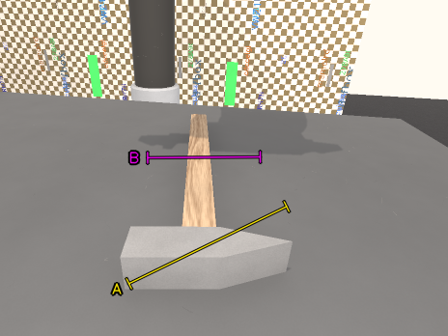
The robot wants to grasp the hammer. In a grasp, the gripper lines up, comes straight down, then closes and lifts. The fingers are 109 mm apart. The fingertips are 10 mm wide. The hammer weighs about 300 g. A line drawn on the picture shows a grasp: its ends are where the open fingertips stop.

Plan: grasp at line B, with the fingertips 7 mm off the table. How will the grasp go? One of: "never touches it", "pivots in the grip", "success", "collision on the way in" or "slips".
pivots in the grip
